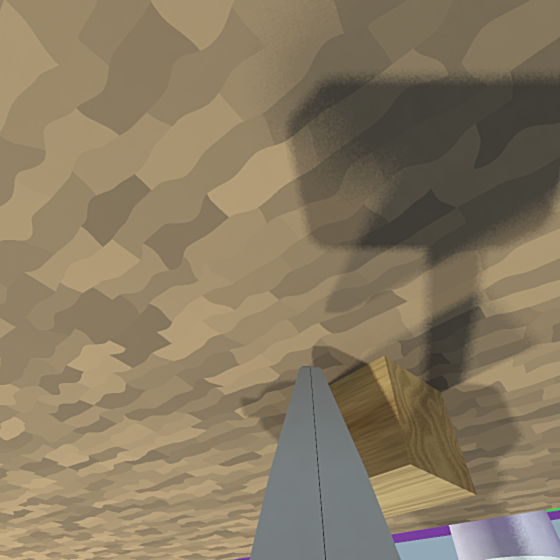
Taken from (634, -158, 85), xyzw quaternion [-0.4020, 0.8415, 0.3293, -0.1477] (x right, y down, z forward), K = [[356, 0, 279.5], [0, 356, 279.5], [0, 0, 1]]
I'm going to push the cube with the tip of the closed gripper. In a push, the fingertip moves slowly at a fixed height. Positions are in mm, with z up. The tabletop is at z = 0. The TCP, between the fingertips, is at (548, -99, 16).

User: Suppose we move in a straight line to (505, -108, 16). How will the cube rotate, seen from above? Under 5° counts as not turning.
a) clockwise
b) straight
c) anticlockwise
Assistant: a
